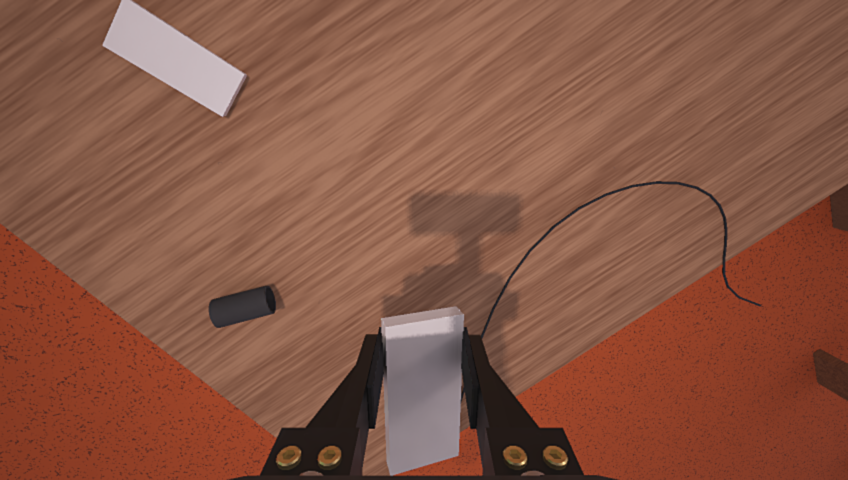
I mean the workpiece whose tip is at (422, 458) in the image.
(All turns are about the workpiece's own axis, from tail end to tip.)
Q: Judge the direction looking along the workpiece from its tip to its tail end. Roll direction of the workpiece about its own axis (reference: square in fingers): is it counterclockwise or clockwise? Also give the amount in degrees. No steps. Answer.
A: Clockwise, 18.4°
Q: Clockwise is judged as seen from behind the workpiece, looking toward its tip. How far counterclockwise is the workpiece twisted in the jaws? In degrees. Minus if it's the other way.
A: +18.4
